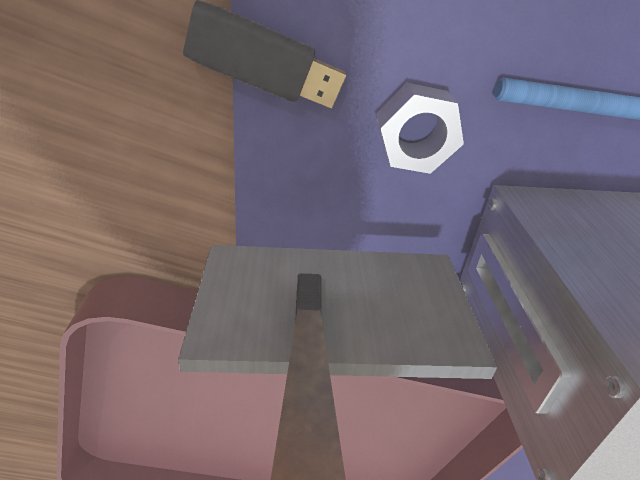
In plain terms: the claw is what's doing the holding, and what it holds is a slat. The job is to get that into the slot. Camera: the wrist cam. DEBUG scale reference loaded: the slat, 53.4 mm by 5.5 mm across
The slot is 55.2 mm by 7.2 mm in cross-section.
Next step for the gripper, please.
It's lined up and straight, so slide it straight in.
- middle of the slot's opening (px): (504, 310)
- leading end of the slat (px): (467, 308)
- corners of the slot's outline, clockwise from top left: (481, 254), (543, 370), (534, 385), (476, 268)
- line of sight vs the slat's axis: 67 deg
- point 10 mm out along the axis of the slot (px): (476, 309)
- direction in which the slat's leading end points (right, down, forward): [1.00, 0.04, 0.07]
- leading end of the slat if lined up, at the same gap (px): (467, 309)
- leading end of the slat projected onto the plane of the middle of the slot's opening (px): (504, 309)
